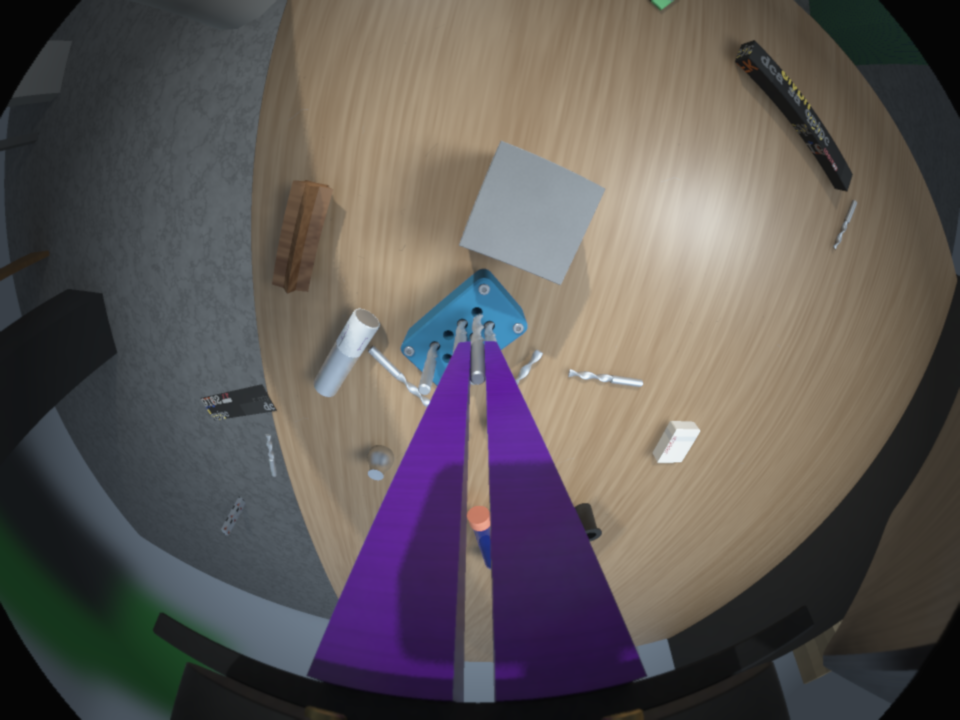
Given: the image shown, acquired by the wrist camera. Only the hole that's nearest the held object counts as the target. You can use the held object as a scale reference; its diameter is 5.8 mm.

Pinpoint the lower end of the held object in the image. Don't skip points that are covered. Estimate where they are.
(478, 317)
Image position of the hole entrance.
(476, 312)
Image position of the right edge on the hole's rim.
(482, 312)
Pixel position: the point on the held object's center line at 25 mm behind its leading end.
(477, 338)
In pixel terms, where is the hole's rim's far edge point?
(476, 317)
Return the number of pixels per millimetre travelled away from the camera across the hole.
1.7
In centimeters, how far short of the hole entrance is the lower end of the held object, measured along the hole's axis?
0.68 cm
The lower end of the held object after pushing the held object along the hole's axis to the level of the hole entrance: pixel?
(478, 312)
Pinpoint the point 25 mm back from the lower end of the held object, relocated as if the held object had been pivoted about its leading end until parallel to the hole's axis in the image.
(477, 338)
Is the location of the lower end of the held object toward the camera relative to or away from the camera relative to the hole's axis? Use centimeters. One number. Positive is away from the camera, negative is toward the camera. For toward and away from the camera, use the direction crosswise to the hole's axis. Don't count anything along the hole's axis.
0.03
